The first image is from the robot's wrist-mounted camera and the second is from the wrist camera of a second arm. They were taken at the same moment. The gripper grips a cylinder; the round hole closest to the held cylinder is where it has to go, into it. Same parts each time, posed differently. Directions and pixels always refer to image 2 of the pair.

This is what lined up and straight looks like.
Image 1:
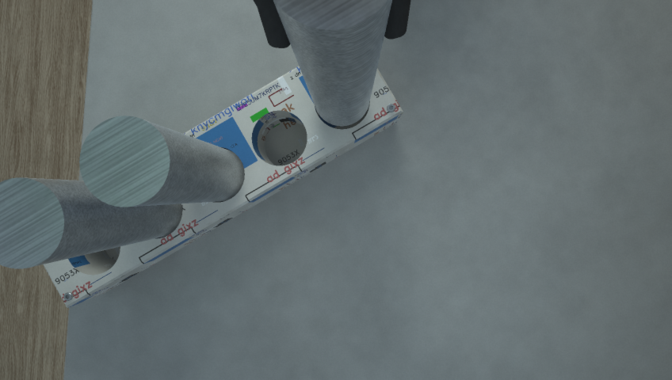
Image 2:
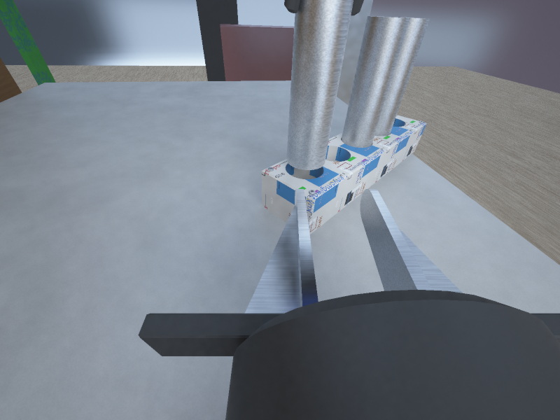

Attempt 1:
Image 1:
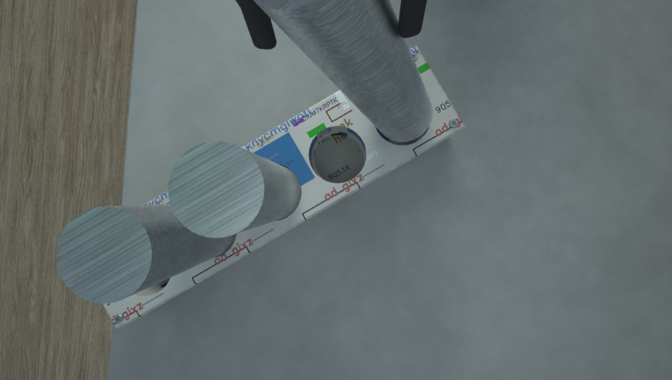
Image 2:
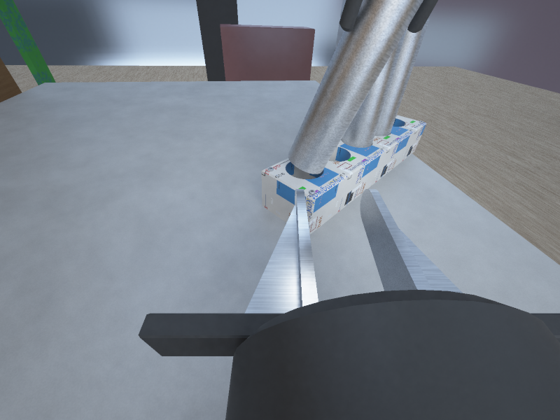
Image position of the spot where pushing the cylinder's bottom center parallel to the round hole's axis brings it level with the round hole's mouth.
[304, 168]

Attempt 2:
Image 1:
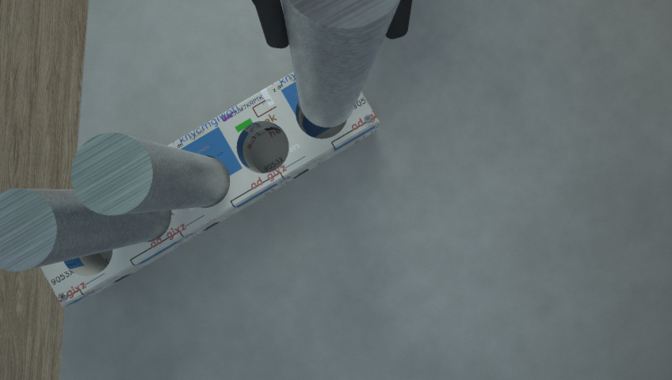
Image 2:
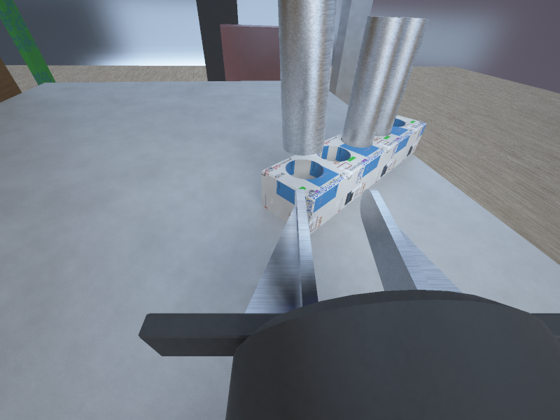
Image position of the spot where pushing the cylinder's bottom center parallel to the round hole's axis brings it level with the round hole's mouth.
[300, 171]

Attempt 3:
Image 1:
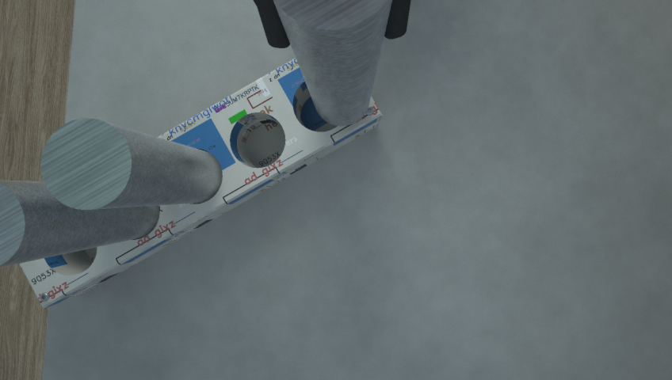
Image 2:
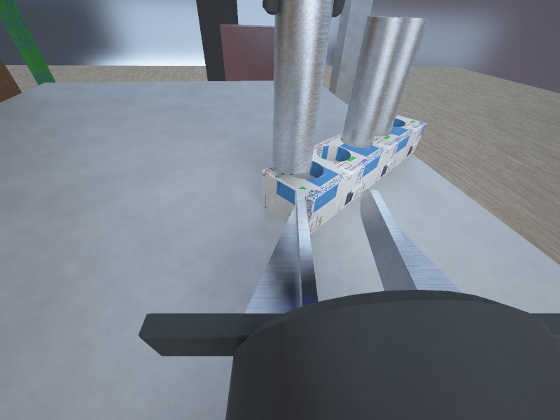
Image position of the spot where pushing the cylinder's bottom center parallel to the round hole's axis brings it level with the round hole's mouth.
[291, 171]

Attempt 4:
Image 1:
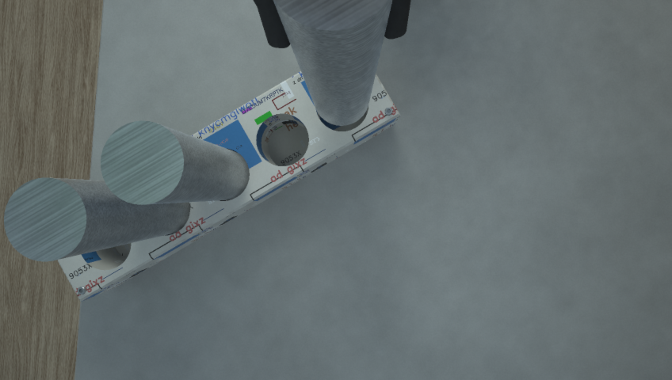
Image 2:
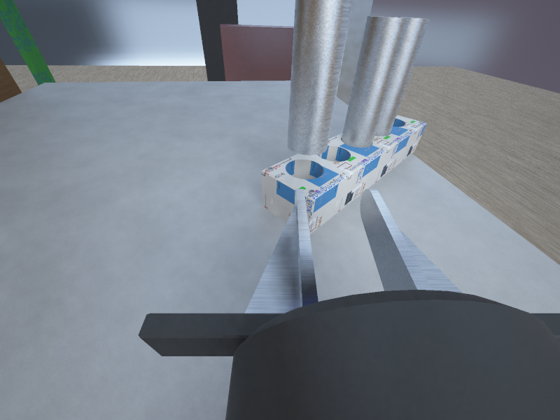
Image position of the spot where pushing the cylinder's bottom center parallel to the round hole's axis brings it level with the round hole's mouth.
[304, 168]
